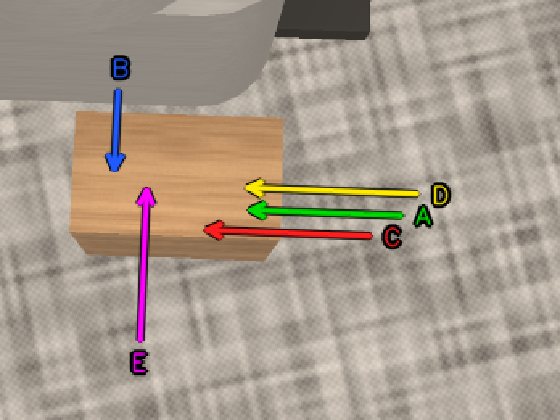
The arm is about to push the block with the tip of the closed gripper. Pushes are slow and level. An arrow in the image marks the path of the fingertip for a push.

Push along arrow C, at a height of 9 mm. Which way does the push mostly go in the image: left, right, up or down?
left

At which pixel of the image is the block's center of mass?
(177, 192)

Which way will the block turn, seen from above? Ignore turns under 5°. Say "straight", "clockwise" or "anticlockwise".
clockwise
